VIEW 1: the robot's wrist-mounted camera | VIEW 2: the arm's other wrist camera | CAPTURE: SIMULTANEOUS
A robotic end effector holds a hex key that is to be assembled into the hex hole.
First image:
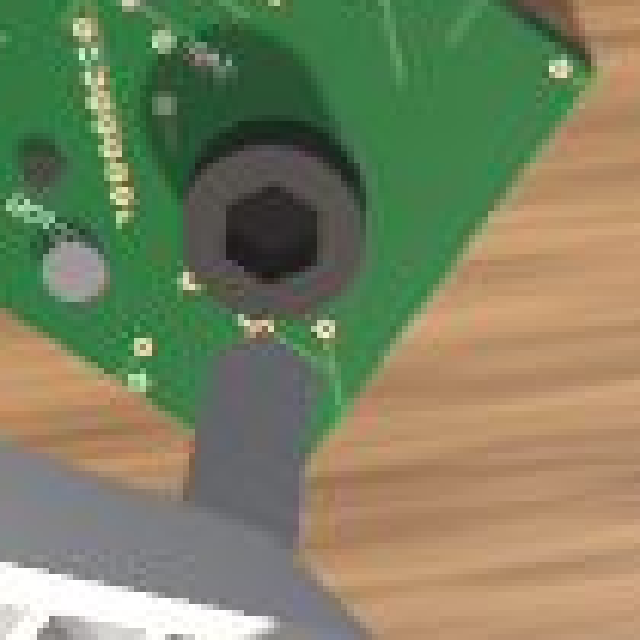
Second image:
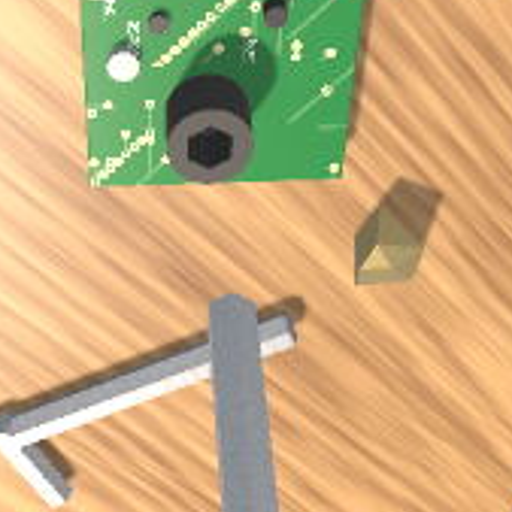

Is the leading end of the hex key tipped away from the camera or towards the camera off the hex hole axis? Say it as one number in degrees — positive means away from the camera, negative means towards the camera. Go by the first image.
0
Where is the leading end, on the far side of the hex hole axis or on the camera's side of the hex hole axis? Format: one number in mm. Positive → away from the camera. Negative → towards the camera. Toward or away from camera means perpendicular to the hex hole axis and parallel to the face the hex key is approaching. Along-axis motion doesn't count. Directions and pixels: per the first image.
-0.8
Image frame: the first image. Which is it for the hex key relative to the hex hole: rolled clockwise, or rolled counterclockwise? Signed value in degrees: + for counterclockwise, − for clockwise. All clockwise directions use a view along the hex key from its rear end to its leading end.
-2
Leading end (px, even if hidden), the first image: (258, 381)
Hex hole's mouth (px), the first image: (272, 234)
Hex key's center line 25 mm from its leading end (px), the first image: (242, 493)
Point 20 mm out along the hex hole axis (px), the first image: (263, 297)
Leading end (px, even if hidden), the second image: (230, 310)
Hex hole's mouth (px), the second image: (210, 148)
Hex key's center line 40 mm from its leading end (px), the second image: (248, 492)
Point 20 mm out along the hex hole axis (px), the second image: (216, 215)
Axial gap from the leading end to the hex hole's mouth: 45.0 mm
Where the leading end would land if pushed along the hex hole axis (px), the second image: (215, 148)
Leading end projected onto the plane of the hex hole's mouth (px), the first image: (278, 227)
